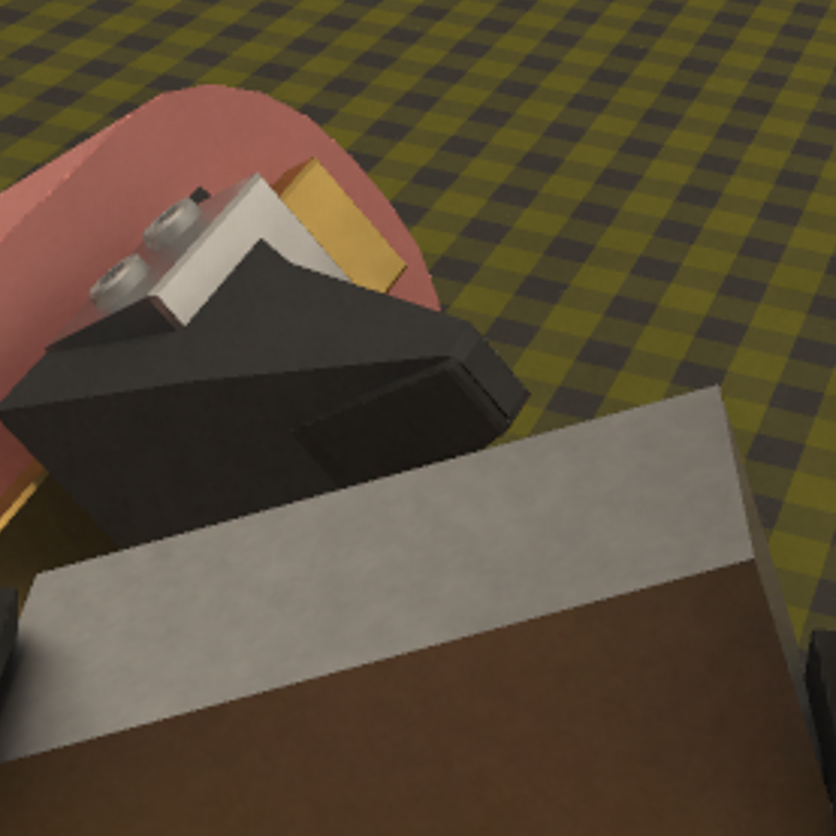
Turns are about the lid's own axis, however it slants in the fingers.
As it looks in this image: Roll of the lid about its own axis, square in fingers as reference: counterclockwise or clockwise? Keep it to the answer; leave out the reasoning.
counterclockwise

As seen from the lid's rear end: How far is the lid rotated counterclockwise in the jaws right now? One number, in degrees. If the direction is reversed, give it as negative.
21

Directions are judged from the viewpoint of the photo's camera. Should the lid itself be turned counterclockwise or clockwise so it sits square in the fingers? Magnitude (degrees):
clockwise, 21 degrees

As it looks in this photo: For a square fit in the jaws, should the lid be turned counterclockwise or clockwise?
clockwise
